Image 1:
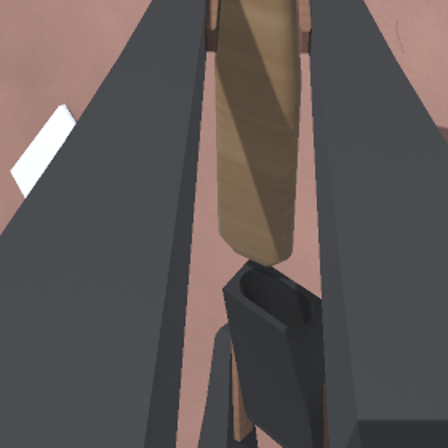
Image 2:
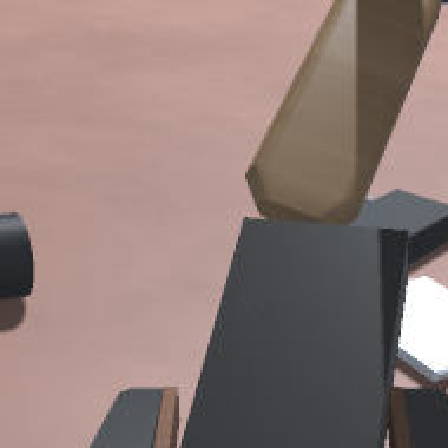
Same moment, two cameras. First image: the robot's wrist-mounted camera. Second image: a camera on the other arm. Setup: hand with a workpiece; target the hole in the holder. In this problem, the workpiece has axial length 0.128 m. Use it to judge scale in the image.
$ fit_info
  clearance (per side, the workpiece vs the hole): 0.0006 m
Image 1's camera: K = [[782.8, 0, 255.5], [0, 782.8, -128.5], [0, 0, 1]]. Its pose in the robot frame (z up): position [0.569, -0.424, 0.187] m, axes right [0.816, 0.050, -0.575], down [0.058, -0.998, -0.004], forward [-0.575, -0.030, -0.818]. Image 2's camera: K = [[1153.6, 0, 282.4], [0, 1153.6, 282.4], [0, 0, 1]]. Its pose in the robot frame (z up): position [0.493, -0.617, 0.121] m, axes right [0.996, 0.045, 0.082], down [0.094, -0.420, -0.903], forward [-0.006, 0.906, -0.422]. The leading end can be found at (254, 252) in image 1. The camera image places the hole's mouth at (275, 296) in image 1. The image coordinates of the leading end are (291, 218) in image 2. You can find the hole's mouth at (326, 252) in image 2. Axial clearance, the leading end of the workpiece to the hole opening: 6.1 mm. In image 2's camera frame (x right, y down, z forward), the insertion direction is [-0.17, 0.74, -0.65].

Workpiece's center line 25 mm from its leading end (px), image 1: (256, 155)
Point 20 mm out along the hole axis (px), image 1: (263, 215)
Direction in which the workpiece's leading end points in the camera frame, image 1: [-0.01, 0.87, 0.50]
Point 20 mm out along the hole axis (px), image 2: (351, 131)
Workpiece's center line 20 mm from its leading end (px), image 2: (341, 109)
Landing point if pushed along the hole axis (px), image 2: (281, 257)
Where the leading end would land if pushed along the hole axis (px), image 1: (258, 276)

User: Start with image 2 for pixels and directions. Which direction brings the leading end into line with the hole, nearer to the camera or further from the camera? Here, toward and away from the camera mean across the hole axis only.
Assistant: Nearer

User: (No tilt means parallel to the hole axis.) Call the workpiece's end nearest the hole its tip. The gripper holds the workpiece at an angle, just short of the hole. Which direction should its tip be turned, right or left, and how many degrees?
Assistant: Right, 8 degrees

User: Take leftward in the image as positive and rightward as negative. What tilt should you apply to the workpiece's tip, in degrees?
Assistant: -8°

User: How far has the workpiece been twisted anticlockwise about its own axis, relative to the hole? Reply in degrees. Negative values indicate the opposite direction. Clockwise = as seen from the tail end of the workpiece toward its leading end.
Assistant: 15
